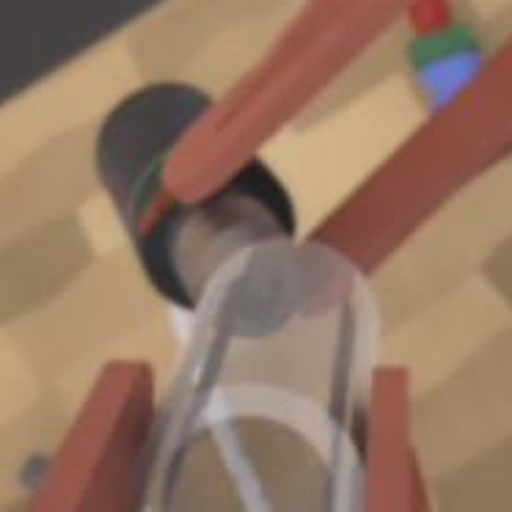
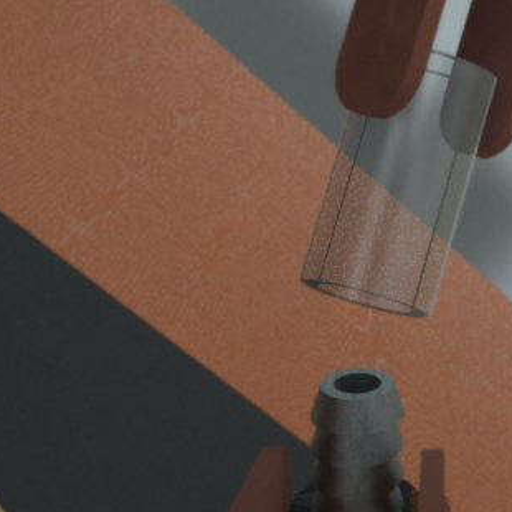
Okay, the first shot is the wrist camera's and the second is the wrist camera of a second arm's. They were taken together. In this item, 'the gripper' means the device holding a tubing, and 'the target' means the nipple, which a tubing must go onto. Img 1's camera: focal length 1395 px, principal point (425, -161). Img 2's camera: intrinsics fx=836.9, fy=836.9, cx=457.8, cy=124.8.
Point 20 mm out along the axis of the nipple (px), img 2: (357, 253)
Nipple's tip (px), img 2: (357, 383)

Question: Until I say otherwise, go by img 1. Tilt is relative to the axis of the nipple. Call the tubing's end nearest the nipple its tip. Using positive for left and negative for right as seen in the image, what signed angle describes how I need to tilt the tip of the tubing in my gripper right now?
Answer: 21°

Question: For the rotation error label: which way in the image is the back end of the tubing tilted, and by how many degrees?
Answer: Left, 21°
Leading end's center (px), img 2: (364, 297)
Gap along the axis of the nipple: 14 mm
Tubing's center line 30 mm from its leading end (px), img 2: (421, 102)
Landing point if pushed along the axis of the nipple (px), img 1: (257, 279)
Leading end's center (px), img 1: (288, 326)

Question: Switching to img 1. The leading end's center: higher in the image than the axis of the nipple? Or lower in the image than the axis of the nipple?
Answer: Higher

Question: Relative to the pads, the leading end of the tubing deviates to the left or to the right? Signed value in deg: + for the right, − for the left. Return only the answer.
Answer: 0
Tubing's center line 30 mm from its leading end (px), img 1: (256, 463)
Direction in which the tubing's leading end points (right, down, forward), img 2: [-0.27, 0.96, -0.11]
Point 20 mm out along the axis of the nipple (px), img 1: (303, 366)
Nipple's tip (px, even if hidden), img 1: (256, 293)
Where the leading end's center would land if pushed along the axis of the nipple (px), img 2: (364, 386)

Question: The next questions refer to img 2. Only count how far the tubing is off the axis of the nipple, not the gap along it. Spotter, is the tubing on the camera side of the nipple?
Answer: Yes

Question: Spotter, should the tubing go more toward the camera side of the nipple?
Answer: No

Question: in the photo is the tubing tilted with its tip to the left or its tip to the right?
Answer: left

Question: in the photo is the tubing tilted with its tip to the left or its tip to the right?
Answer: left
